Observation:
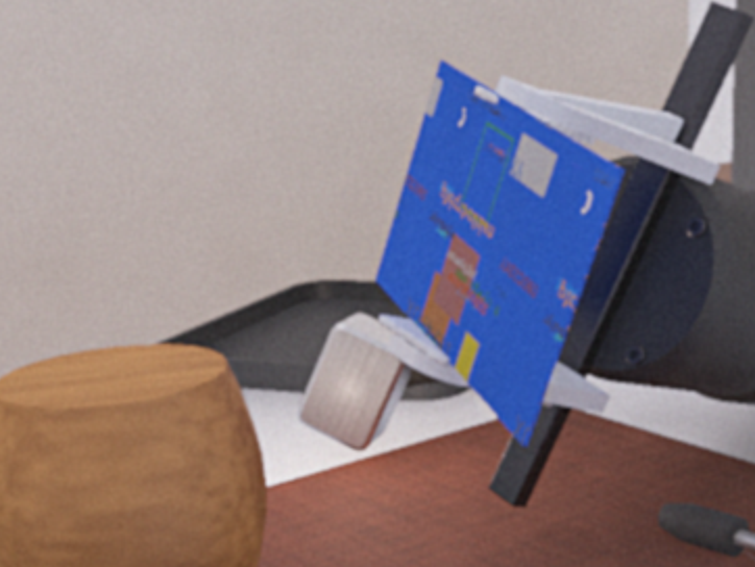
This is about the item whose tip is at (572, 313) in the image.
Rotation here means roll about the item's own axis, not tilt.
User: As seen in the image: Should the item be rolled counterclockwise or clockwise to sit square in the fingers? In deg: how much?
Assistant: clockwise, 7°
